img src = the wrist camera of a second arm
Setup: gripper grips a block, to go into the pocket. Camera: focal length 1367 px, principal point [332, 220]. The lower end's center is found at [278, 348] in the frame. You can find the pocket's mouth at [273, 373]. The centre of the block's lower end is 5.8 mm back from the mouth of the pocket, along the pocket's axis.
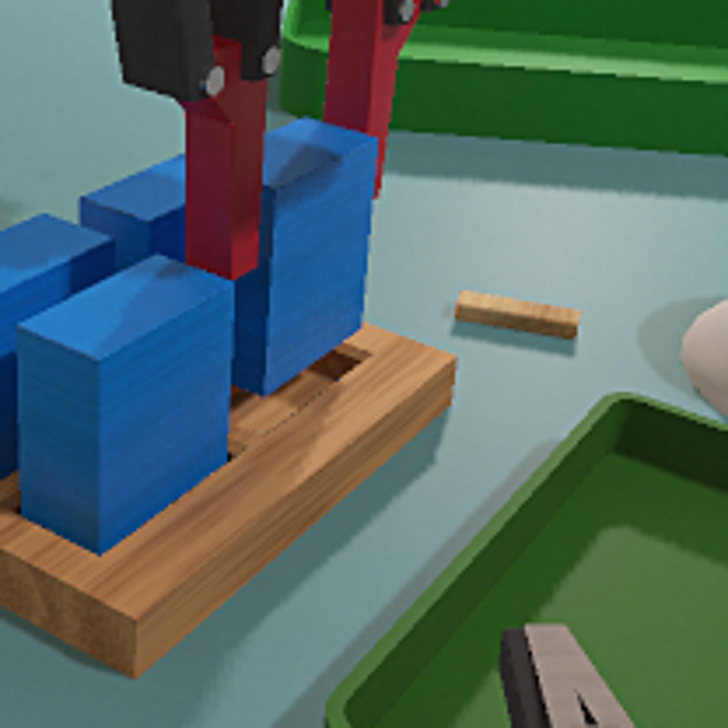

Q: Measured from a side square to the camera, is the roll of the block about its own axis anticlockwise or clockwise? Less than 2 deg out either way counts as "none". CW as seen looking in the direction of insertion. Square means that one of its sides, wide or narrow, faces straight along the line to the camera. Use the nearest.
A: clockwise
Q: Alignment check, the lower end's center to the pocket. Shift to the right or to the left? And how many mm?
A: 0.7 mm left
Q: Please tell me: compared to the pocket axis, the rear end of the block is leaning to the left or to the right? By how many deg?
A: 0 deg
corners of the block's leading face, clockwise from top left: [189, 368], [291, 304], [361, 330], [263, 398]
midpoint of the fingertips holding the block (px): [289, 227]
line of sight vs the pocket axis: 60 deg
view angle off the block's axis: 61 deg
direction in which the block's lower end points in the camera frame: [-0.07, 0.91, 0.40]
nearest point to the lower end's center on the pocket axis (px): [275, 348]
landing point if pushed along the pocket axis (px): [277, 373]
